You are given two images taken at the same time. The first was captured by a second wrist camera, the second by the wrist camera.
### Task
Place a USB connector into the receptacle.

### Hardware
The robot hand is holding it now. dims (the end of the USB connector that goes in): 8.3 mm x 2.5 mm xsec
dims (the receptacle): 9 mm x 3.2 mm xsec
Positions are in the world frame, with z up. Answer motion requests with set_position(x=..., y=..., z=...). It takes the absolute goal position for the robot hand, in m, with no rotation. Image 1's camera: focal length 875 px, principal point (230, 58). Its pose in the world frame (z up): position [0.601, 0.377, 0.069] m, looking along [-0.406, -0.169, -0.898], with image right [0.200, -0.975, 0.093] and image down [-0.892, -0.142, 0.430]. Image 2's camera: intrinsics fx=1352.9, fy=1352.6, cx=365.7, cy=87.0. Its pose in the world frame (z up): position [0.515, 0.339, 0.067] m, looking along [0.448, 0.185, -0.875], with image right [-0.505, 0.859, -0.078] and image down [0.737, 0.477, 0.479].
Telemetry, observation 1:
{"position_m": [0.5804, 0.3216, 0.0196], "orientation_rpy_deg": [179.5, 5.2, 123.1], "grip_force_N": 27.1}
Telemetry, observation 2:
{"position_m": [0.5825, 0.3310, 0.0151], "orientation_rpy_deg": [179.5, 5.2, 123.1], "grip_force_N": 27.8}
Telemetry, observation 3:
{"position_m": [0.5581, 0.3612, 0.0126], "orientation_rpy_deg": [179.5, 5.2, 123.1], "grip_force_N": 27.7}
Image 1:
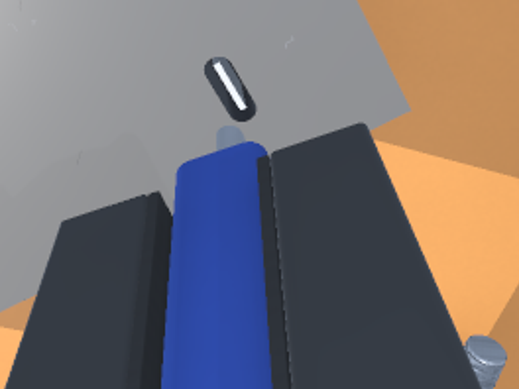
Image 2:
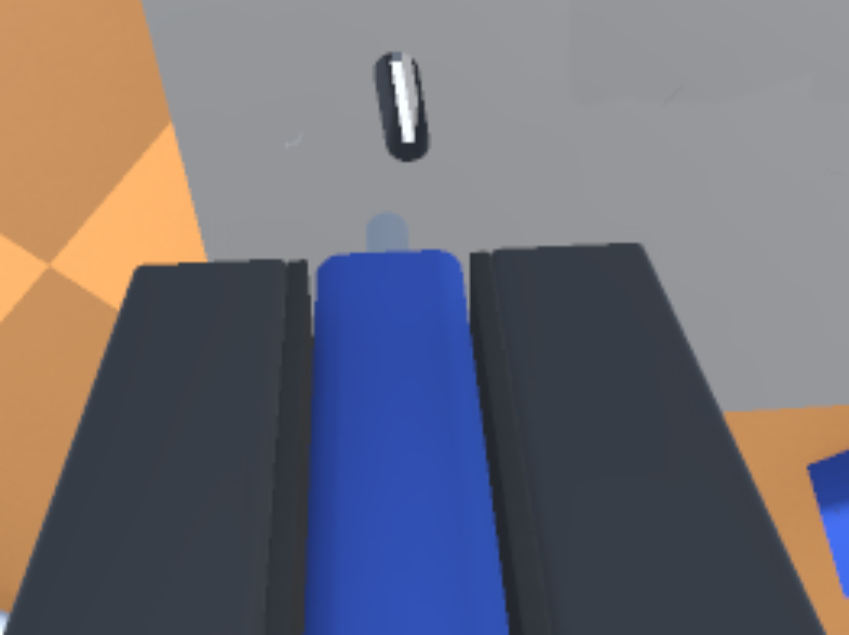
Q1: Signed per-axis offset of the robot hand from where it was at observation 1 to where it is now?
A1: [-0.0223, 0.0396, -0.0070]

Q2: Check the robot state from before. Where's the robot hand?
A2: [0.5581, 0.3612, 0.0126]

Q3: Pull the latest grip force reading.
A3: 27.7 N
